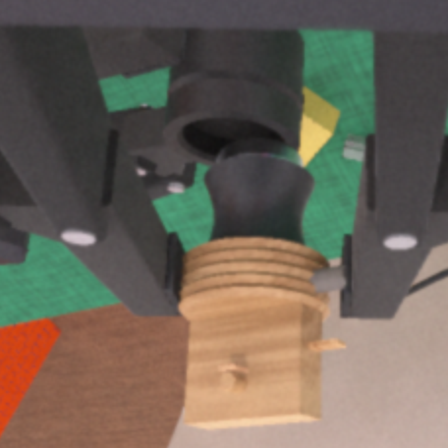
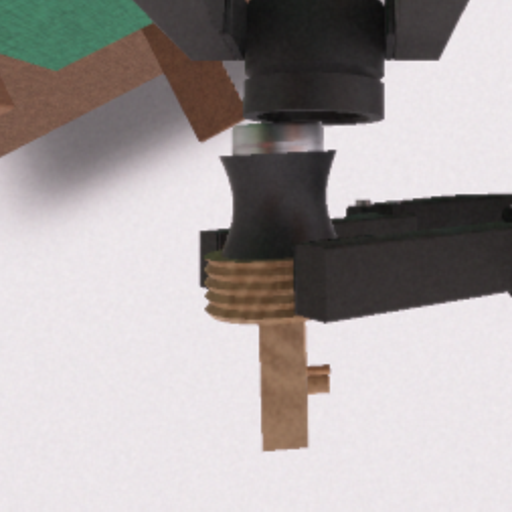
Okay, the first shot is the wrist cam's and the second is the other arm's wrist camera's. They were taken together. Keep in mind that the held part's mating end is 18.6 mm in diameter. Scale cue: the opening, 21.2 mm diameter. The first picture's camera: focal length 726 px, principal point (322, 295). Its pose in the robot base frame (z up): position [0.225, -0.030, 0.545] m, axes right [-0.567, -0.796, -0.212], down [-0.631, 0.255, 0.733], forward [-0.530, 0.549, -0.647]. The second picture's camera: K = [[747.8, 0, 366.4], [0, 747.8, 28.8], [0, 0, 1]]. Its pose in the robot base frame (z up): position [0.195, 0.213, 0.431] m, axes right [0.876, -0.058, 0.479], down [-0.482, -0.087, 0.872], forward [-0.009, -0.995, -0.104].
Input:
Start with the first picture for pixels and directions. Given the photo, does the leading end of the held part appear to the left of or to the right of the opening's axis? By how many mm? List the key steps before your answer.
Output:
Tip at (260, 158), opening at (232, 143)
Gap along the axis ≈ 1.0 mm
Pushed straight in, it lands at (260, 154)
Its miss has a component of 29.1 px right
Scale that way ≈ 4.69 px/mm
Offset = 29.1 / 4.69 = 6.2 mm
So: right, 6.2 mm

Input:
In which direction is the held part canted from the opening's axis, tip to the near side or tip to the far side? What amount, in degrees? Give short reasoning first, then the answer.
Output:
If it were straight, the held part would be seen about 66° from end-on
It's seen about 61° from end-on
Its rear end leans 66 - 61 = 5° to the near side, so its tip points to the far side
So: far side, 5°

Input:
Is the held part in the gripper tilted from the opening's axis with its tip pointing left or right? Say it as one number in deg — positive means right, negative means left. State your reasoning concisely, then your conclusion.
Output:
Tip at (260, 158)
50 mm back along its center line: (252, 385)
If it were straight, that would be at (246, 388)
The difference has a component of 4.9 px right
At about 5.04 px/mm, that's 4.9 / 5.04 = 1.0 mm
Its rear end leans asin(1.0 / 50) = 1° that way, so its tip points left
So: -1

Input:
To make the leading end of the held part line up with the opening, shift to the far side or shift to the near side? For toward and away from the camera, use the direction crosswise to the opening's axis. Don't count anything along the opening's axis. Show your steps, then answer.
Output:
The first picture: tip at (260, 158), opening at (232, 143)
The second picture: tip at (277, 123), opening at (313, 118)
Let g be the gap along the axis, d the offset away from the first picture's camera, and s the offset to the right in the first picture
s ≈ 6.2 mm
In the first picture it looks 2.8 mm out along the axis: 0.91 g + 0.42 d - 0.01 s = 2.8
In the second picture it looks -7.4 mm across the axis (right is positive): -0.8 d - 0.6 s = -7.4
Solving: g = 1.0 mm, d = 4.6 mm
So: near side

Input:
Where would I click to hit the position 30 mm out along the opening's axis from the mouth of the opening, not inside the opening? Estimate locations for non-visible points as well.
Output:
(222, 280)

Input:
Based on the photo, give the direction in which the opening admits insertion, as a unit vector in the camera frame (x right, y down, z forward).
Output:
[0.04, -0.97, 0.23]

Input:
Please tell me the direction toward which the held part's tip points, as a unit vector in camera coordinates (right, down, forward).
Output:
[0.01, -0.95, 0.32]

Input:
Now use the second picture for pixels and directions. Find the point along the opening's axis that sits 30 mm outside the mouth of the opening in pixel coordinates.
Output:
(310, 273)

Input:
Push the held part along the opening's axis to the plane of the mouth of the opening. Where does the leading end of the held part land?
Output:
(277, 119)
